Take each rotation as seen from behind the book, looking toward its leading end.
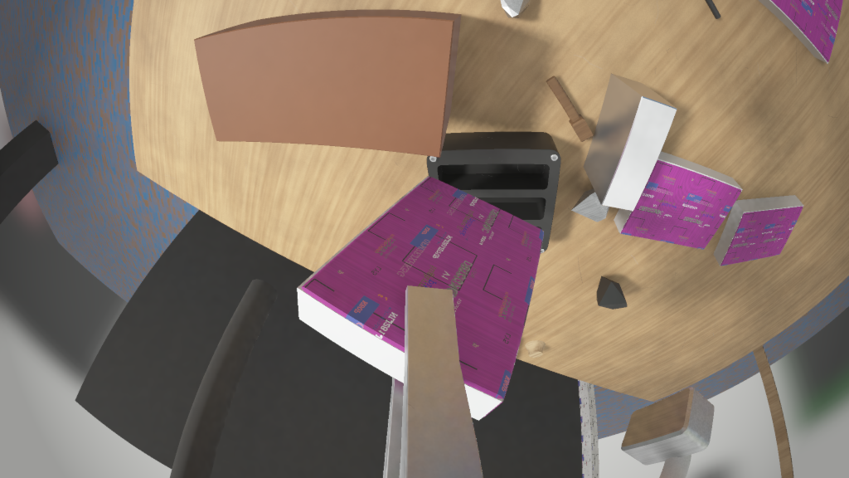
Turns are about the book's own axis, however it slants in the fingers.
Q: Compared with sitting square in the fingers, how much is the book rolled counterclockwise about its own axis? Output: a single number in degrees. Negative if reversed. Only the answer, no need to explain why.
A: 3
